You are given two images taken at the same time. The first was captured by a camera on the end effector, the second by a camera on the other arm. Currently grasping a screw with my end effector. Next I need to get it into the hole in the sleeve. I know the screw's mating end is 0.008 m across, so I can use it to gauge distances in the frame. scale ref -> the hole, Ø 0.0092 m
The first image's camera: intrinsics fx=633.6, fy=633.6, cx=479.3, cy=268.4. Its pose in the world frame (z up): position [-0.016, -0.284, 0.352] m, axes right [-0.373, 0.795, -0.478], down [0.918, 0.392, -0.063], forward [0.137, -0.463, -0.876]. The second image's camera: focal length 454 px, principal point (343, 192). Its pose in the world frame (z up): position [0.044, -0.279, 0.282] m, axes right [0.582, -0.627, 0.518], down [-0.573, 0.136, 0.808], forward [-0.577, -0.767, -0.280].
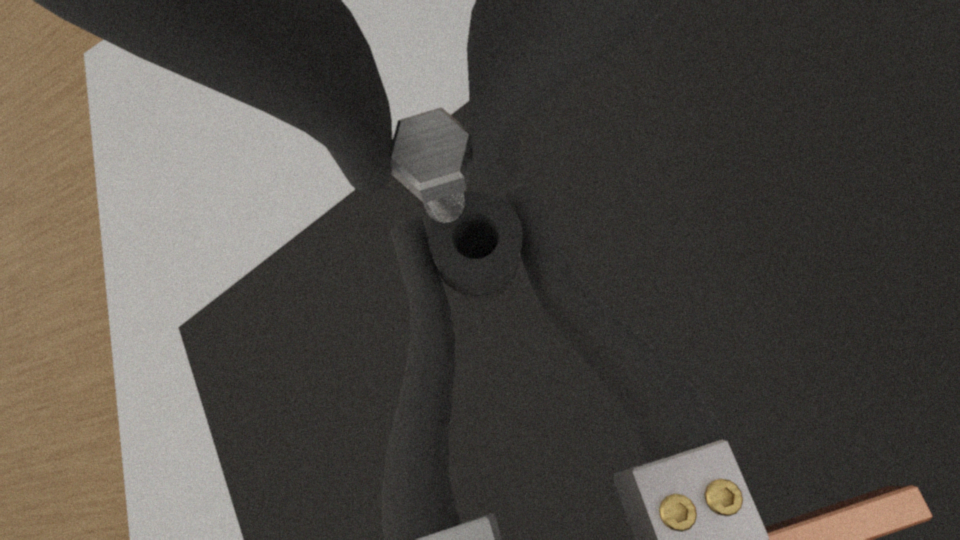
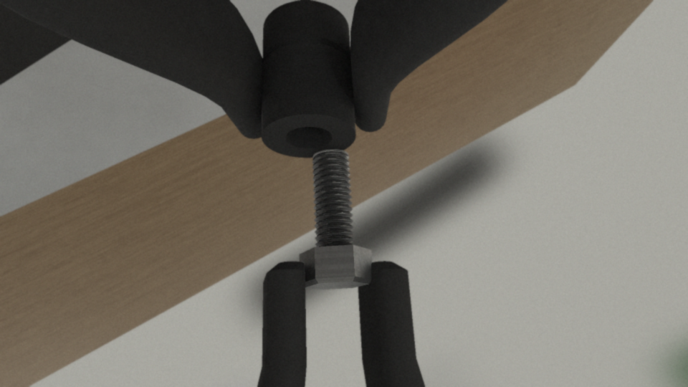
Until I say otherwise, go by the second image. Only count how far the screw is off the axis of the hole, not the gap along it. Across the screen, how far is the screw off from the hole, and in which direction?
4.3 mm to the right
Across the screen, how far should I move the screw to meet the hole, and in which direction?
4.3 mm to the left
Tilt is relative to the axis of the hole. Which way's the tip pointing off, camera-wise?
Toward the camera.
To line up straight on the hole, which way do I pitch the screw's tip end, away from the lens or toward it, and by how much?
Away from the lens, 2°
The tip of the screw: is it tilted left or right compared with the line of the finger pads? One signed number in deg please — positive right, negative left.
-1
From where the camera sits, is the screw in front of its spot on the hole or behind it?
behind
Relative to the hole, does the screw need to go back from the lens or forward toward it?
Forward toward the lens, 7.6 mm.
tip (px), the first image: (445, 204)
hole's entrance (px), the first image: (475, 236)
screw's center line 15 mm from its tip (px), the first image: (437, 175)
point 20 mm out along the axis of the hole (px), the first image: (472, 206)
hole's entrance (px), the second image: (309, 138)
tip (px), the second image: (330, 155)
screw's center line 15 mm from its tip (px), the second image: (333, 223)
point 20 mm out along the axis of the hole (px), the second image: (311, 236)
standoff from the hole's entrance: 0.3 mm
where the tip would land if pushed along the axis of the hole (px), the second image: (330, 154)
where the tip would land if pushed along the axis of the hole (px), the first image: (445, 204)
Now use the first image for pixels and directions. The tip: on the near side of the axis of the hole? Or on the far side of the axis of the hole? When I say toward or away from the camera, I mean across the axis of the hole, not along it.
far side
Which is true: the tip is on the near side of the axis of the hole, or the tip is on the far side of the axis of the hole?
far side
